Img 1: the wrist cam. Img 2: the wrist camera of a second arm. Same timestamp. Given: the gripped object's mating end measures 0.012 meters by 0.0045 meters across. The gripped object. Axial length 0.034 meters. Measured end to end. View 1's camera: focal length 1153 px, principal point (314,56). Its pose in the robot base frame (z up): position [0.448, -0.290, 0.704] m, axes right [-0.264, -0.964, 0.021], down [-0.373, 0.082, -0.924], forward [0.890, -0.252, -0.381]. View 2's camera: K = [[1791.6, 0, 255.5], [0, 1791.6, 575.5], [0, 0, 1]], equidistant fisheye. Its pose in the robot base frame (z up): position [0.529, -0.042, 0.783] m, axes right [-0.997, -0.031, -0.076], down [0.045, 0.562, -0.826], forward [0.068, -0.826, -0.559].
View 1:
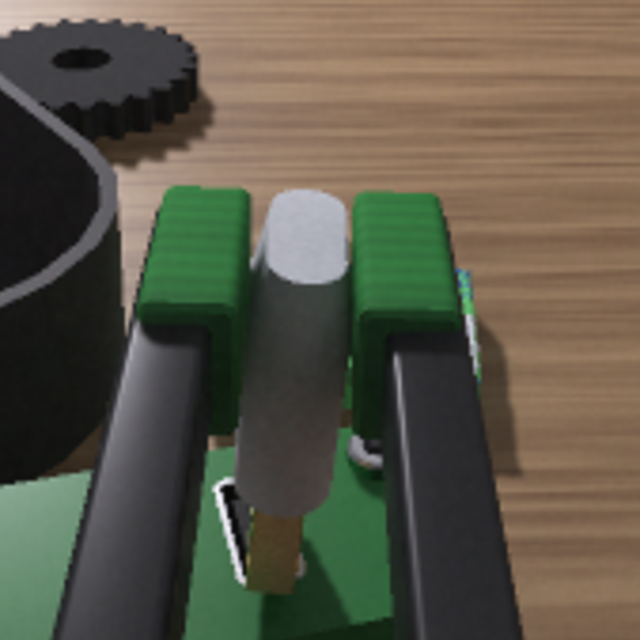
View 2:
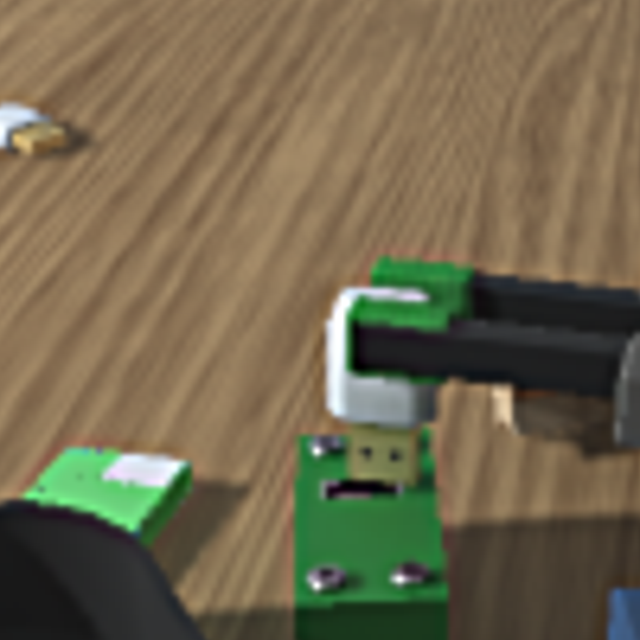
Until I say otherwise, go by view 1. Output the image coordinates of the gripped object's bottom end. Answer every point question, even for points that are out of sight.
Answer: (272,542)
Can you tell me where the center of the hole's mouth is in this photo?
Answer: (258,527)
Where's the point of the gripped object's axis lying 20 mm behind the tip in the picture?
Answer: (291,369)
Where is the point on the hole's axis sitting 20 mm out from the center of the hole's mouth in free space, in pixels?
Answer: (258,357)
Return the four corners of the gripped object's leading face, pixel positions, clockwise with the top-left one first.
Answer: (251,492), (297,496), (294,597), (244,593)
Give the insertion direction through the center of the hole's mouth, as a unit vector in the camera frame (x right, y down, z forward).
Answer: [-0.02, 0.92, 0.38]
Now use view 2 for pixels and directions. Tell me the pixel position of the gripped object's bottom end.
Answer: (384,477)
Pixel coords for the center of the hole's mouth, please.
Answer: (361,488)
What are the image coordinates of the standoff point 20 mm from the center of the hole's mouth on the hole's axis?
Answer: (356,388)
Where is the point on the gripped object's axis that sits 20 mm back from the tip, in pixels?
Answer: (384,371)
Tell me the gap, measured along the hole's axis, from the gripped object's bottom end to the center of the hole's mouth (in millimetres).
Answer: 1.9
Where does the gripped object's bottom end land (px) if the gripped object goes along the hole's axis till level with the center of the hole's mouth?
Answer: (384,486)
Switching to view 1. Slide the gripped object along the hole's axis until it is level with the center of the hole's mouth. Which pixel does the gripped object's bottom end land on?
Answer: (271,557)
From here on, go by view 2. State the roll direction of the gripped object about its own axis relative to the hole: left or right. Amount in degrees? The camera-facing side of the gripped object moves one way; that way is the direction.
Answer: 15.6 degrees left
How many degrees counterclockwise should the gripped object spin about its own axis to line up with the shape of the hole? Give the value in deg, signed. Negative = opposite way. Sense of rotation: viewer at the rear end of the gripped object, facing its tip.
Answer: +15.6
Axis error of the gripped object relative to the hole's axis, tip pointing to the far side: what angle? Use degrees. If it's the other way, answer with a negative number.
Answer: -4.1
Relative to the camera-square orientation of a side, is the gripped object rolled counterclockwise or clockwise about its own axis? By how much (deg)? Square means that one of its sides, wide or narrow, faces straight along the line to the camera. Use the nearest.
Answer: Unclear from this view: somewhere between 28.0 degrees clockwise and 14.0 degrees counterclockwise. I'd look again from closer, or from another side.
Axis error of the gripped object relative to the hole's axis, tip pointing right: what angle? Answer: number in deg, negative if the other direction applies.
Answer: -2.3
